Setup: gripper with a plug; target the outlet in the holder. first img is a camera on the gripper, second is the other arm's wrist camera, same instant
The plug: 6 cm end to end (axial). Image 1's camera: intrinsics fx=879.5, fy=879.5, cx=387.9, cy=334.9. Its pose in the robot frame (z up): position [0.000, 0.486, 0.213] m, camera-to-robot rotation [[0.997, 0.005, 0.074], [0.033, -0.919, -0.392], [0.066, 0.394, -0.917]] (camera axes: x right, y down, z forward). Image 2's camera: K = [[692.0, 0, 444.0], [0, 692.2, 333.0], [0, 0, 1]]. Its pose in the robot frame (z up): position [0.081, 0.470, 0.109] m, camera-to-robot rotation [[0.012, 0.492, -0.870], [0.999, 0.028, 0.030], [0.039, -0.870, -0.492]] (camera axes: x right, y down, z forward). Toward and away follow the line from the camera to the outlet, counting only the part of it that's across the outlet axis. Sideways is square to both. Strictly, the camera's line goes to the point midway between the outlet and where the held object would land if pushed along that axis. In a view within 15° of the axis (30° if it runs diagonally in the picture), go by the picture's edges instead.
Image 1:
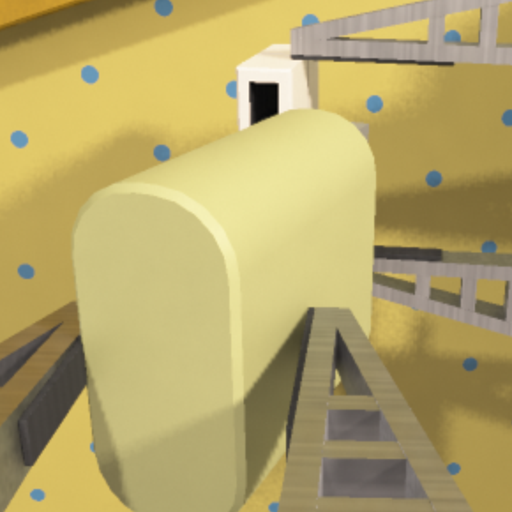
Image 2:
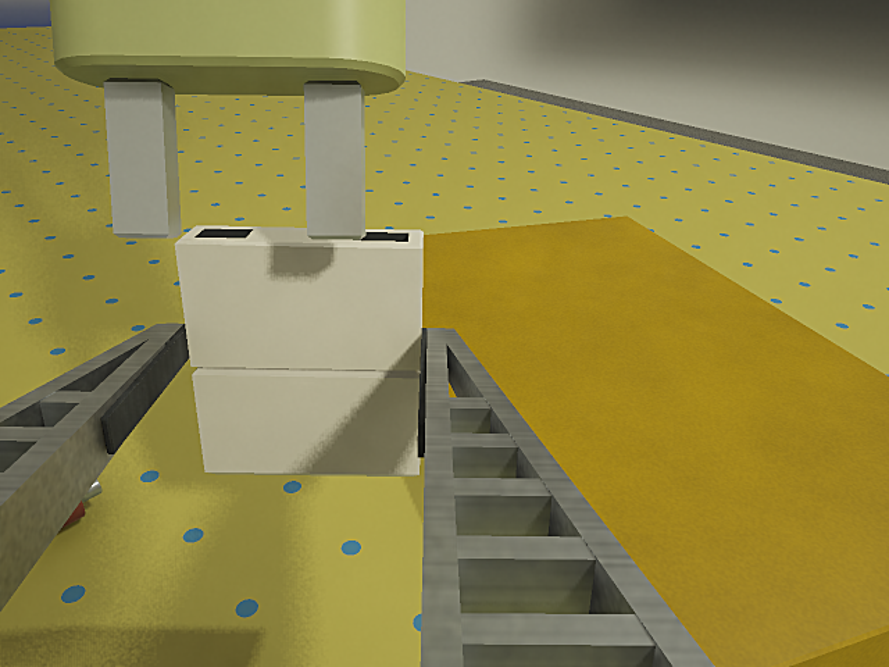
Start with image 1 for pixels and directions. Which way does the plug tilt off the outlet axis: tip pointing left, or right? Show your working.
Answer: Tip at (354, 212)
50 mm back along its center line: (206, 334)
If it were straight, that would be at (318, 340)
The difference has a component of 102.9 px left
At about 9.38 px/mm, that's 102.9 / 9.38 = 11.0 mm
Its back end leans asin(11.0 / 50) = 13° that way, so its tip points right
=> Right
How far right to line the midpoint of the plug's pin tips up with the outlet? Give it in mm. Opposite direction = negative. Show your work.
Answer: Tip at (354, 212), outlet at (265, 174)
Gap along the axis ≈ 3.5 mm
Pushed straight in, it lands at (356, 206)
Its miss has a component of 95.5 px right
Scale that way ≈ 6.28 px/mm
Offset = 95.5 / 6.28 = 15.2 mm
=> -15.2
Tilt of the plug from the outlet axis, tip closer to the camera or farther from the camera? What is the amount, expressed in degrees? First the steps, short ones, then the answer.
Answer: Tip at (354, 212)
50 mm back along its center line: (206, 334)
If it were straight, that would be at (318, 340)
The difference has a component of 48.5 px farther from the camera
At about 8.38 px/mm, that's 48.5 / 8.38 = 5.8 mm
Its back end leans asin(5.8 / 50) = 7° that way, so its tip points closer to the camera
=> Closer, 7 degrees
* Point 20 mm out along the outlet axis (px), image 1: (241, 208)
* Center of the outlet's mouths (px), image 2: (304, 235)
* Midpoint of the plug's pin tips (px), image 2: (242, 238)
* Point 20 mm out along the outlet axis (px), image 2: (295, 81)
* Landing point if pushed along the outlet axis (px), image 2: (245, 266)
